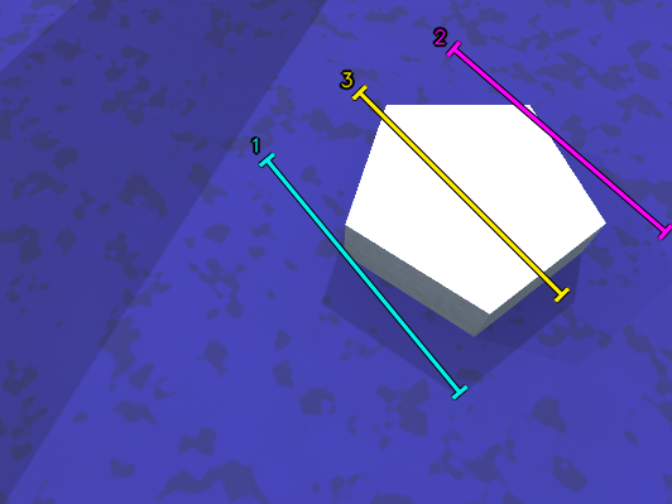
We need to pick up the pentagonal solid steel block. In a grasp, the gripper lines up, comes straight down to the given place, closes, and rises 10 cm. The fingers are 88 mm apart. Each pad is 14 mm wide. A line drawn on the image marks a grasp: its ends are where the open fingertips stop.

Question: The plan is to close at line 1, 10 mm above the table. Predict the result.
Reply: It slips out as the fingers close.
